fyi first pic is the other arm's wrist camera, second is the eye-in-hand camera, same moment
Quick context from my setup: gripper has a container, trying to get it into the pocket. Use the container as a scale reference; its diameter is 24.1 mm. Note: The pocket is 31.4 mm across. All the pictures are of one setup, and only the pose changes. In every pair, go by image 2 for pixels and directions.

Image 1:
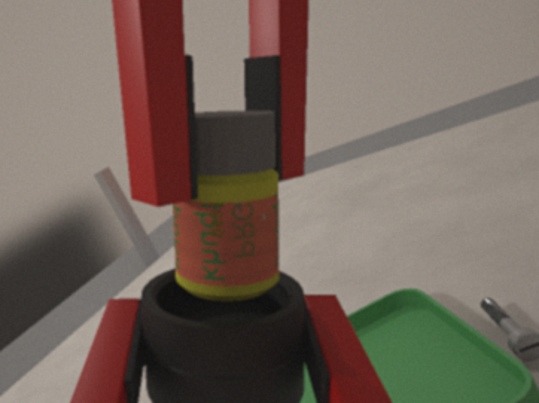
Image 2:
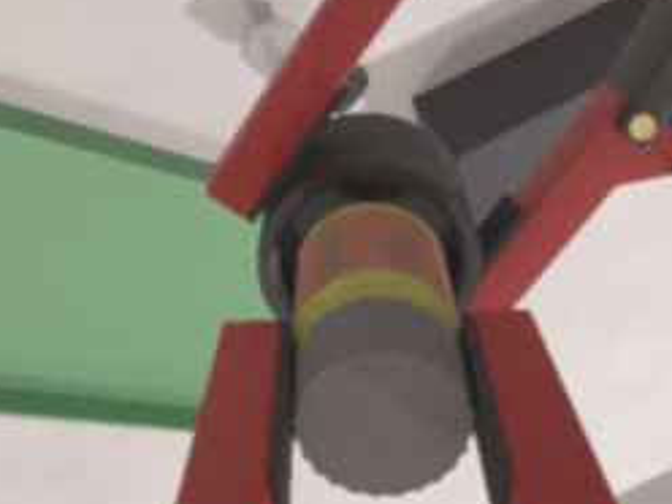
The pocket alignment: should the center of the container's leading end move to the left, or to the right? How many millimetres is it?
left, 0.3 mm

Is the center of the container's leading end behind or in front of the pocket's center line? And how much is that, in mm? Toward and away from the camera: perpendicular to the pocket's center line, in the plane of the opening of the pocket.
in front, 2.4 mm

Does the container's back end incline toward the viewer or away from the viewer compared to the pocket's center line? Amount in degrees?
0°

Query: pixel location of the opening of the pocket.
(369, 266)

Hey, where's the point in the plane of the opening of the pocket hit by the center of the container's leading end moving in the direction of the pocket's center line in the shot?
(369, 254)

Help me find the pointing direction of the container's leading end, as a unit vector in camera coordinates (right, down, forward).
[0.02, -0.33, 0.94]

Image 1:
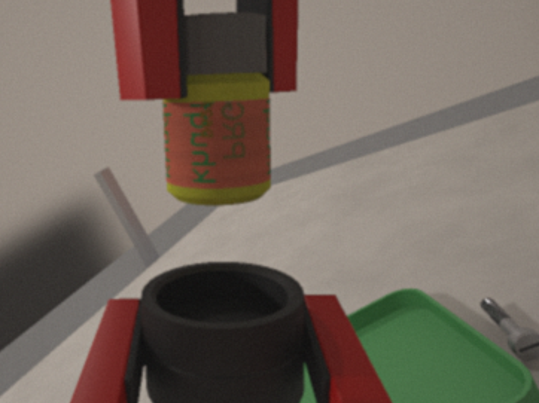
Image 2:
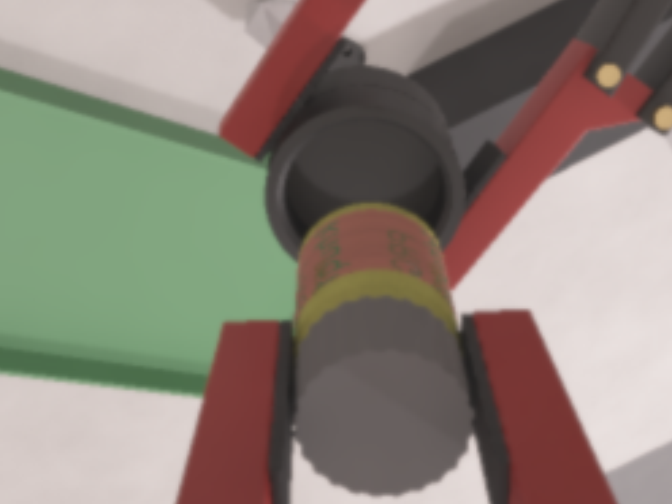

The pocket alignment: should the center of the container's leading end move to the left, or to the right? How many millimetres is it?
0.0 mm

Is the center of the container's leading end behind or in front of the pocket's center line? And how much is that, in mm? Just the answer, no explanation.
0.0 mm

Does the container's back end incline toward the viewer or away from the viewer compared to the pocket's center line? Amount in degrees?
0°

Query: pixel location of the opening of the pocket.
(364, 199)

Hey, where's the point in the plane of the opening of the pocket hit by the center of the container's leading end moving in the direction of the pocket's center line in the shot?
(364, 199)

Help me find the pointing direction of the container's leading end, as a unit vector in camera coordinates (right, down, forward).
[0.02, -0.33, 0.94]

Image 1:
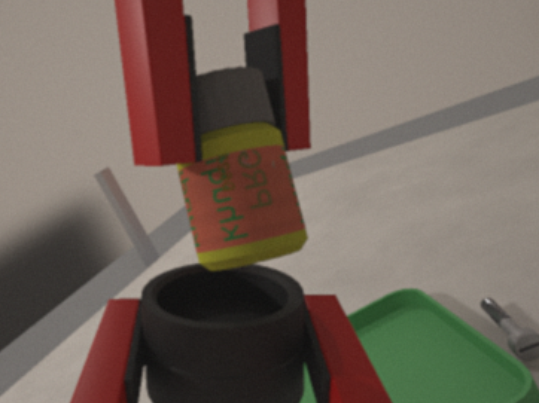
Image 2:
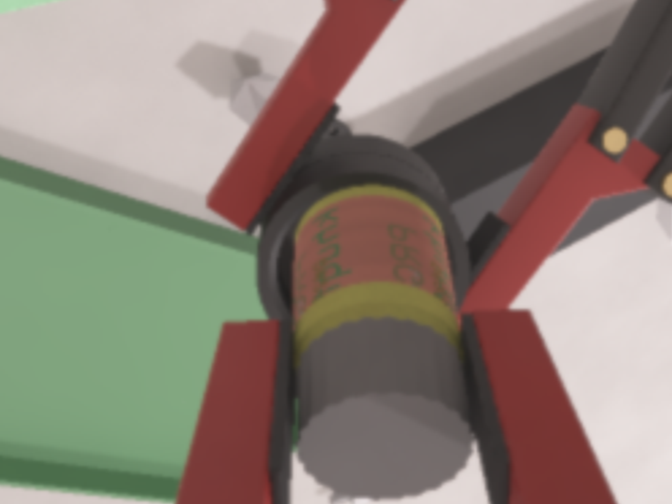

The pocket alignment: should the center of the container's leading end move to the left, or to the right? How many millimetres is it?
left, 2.0 mm

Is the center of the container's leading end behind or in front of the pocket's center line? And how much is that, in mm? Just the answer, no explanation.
in front, 12.2 mm

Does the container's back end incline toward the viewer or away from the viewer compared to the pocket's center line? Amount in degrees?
away, 20°

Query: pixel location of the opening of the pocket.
(362, 273)

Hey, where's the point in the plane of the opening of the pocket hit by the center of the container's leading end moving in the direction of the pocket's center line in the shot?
(363, 209)

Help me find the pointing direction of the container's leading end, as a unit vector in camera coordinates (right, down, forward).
[0.00, -0.55, 0.83]

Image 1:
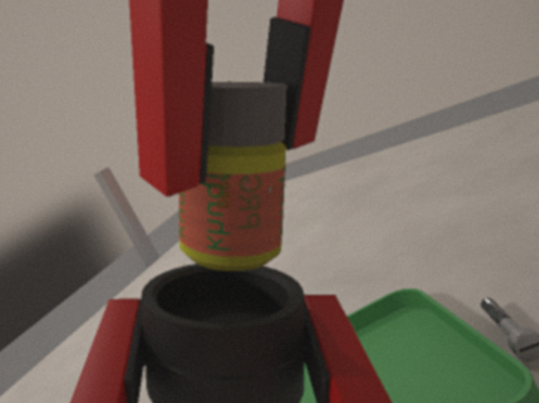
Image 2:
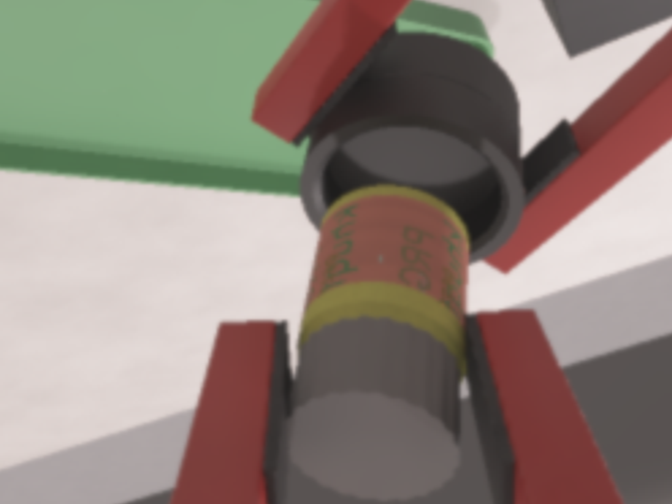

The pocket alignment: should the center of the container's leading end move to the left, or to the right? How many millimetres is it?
right, 2.0 mm

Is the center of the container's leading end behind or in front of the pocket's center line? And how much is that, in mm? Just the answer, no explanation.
in front, 1.0 mm

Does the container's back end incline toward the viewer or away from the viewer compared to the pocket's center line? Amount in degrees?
toward, 4°

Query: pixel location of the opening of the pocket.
(409, 200)

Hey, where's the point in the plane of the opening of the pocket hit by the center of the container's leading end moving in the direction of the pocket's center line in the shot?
(398, 194)

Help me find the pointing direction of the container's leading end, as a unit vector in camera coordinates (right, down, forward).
[0.16, -0.55, 0.82]

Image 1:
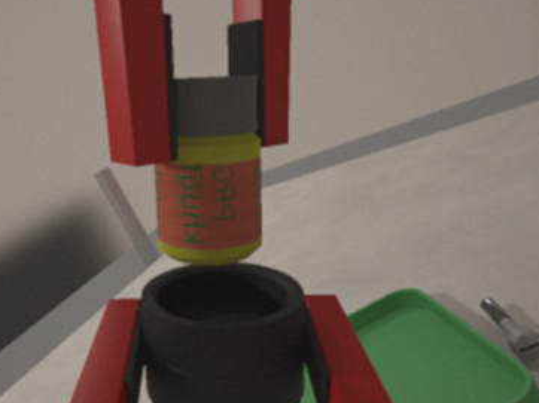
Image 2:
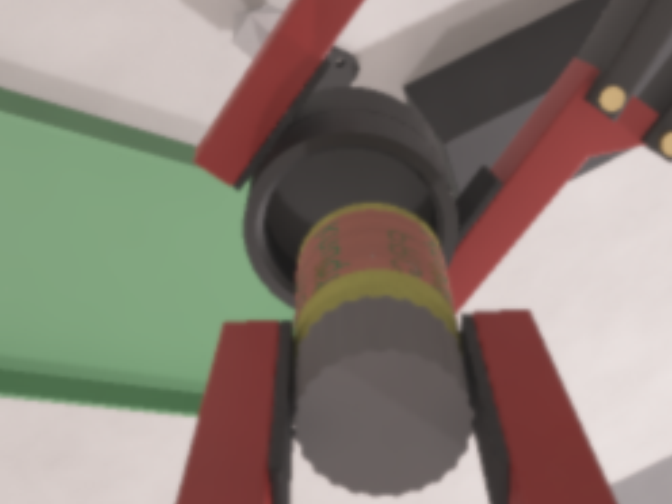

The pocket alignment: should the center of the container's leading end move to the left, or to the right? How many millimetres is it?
left, 3.1 mm

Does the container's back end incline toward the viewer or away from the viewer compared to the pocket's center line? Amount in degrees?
0°

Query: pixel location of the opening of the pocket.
(350, 231)

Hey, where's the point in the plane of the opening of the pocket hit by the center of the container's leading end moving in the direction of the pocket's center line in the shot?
(367, 231)

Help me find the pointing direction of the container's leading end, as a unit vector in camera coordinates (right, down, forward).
[0.02, -0.33, 0.94]

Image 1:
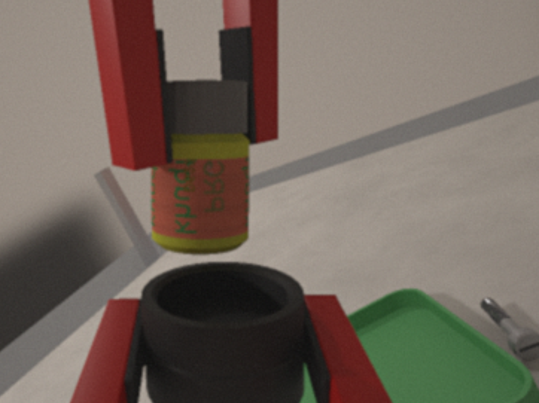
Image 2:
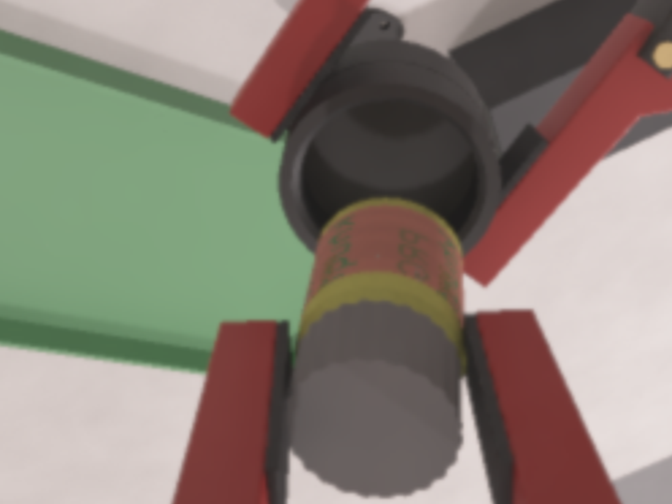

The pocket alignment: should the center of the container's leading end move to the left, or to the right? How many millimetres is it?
0.0 mm

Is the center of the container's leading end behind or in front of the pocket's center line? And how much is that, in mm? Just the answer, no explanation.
behind, 7.8 mm

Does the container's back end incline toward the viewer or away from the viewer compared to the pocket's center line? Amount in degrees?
away, 2°

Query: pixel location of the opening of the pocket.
(388, 186)

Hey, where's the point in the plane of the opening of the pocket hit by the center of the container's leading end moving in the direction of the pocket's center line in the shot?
(389, 226)

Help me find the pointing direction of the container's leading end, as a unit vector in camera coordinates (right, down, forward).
[0.14, -0.38, 0.91]
